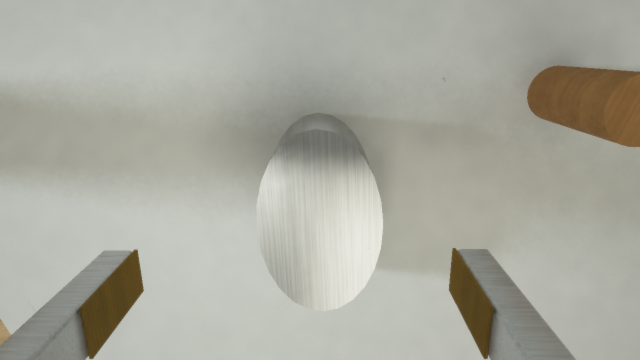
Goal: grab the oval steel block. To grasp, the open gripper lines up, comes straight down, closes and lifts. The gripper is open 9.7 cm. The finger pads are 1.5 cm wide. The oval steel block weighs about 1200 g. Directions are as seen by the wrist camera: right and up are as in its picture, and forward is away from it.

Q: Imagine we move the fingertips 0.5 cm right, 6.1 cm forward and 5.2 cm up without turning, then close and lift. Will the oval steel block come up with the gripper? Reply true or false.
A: false
